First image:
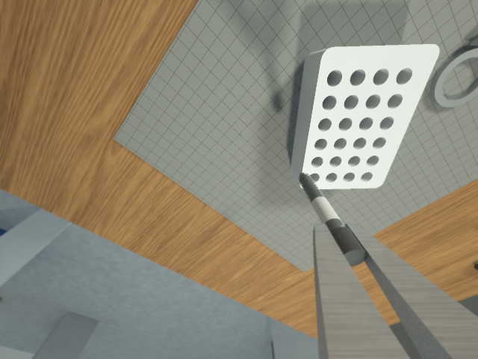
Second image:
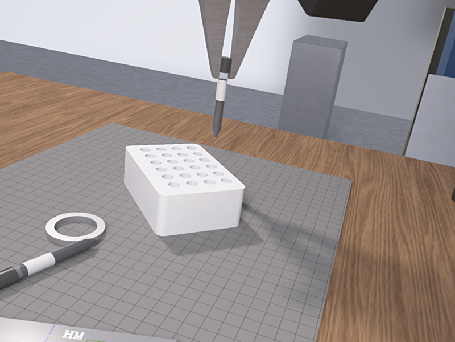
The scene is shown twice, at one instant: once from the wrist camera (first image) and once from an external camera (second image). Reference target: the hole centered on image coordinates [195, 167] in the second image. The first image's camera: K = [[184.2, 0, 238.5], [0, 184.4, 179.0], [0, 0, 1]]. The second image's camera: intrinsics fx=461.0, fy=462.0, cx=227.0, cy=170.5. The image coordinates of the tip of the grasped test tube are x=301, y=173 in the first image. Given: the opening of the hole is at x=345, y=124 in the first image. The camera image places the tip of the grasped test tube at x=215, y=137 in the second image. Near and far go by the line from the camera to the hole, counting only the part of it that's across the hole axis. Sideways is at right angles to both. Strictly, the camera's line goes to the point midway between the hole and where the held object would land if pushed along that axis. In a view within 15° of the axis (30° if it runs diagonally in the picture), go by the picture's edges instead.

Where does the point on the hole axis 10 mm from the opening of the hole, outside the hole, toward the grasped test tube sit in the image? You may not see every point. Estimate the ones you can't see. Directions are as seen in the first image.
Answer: x=353, y=128

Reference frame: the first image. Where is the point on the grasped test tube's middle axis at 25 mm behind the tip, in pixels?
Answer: x=313, y=193

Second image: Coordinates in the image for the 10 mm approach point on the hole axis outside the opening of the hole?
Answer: x=196, y=155

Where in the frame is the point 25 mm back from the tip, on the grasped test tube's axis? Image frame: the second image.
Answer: x=218, y=109

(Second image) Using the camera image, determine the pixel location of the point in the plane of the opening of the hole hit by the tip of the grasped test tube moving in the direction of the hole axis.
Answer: x=213, y=152

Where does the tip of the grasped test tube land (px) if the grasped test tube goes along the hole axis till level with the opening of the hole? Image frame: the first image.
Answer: x=296, y=165

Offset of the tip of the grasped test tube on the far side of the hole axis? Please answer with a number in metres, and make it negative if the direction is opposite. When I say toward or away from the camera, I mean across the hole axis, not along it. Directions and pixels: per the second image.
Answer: 0.0400

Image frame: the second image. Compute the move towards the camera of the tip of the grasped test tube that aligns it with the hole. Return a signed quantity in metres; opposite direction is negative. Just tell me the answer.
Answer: 0.0400

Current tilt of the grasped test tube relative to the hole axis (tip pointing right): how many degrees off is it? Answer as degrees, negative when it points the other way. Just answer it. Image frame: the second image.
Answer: 0

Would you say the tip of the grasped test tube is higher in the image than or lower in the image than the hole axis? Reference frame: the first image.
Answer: lower

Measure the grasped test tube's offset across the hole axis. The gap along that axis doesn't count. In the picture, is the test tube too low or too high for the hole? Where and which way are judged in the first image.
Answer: It's too low in the picture.
